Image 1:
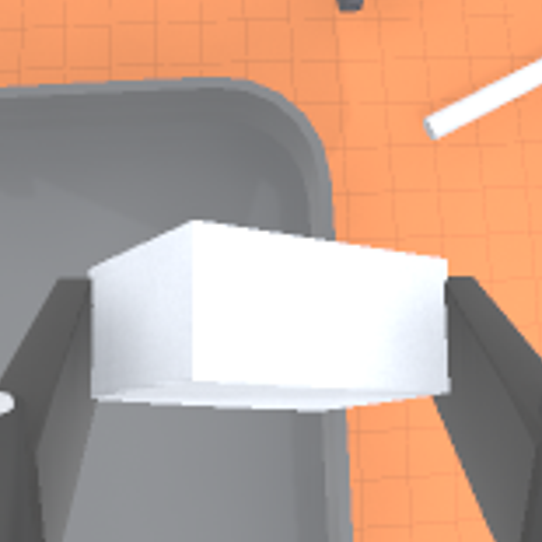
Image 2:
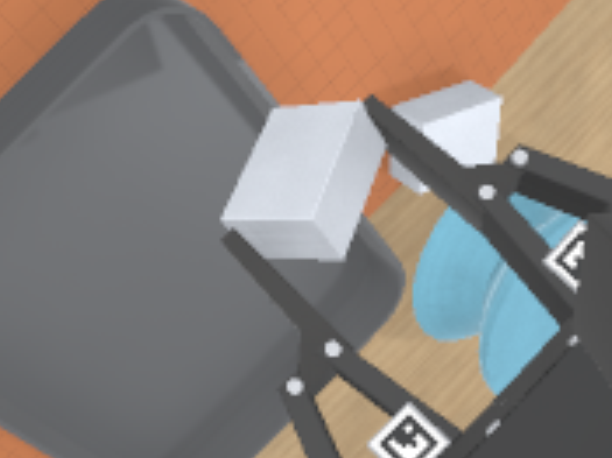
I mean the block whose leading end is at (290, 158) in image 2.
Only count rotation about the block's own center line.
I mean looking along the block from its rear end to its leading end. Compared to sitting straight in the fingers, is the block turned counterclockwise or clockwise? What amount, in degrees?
clockwise, 31°
